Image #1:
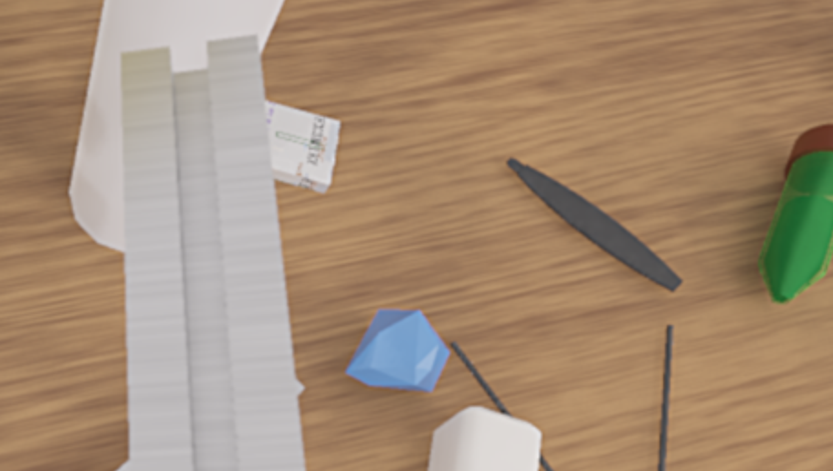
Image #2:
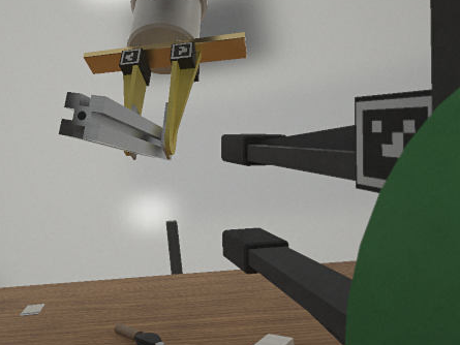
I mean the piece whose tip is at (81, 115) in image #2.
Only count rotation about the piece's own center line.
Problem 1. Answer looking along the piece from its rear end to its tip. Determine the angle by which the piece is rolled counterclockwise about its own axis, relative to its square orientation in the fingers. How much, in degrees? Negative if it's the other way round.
10.9
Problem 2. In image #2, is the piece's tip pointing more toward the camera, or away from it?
Toward
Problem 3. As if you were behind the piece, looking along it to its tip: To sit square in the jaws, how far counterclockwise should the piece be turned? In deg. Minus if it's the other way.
-10.9
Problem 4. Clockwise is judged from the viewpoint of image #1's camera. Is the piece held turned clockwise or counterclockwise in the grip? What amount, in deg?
10.9° counterclockwise
